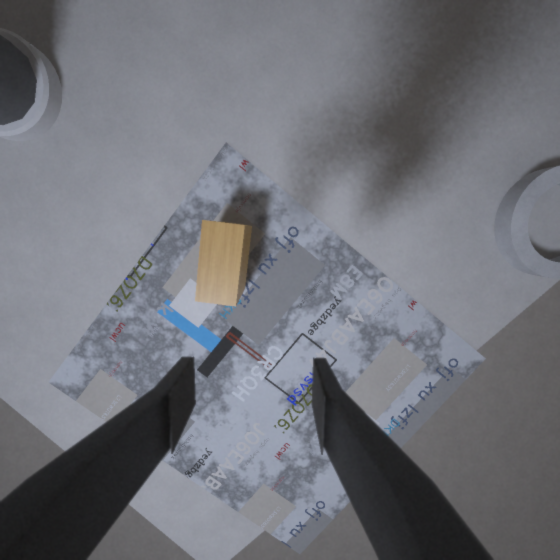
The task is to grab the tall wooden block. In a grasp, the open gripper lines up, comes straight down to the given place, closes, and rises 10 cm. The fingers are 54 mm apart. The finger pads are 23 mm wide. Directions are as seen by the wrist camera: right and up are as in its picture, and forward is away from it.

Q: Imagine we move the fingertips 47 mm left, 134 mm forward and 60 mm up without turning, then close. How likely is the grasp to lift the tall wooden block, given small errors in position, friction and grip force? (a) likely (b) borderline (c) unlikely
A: b

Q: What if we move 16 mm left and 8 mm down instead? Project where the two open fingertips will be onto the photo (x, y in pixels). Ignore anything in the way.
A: (160, 397) and (278, 397)

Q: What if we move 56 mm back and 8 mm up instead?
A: (143, 415) and (331, 416)

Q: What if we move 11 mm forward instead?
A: (200, 373) and (310, 374)

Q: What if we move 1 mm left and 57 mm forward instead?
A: (217, 352) and (302, 353)

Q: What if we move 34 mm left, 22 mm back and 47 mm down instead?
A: (95, 516) and (232, 517)

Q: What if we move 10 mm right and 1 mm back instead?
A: (215, 380) and (333, 381)

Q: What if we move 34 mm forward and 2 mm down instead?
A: (211, 365) and (306, 365)

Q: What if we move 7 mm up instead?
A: (195, 364) and (312, 365)
